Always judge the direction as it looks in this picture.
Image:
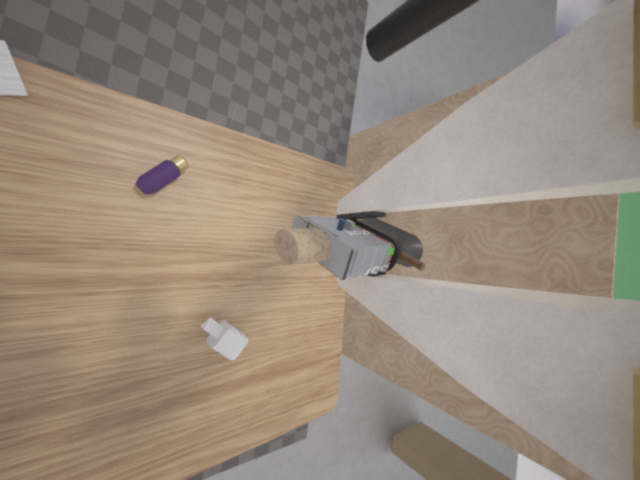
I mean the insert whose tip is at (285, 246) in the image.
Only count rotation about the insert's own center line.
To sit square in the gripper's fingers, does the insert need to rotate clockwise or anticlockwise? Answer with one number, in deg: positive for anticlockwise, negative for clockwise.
24
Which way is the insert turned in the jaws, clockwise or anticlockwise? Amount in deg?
24° clockwise
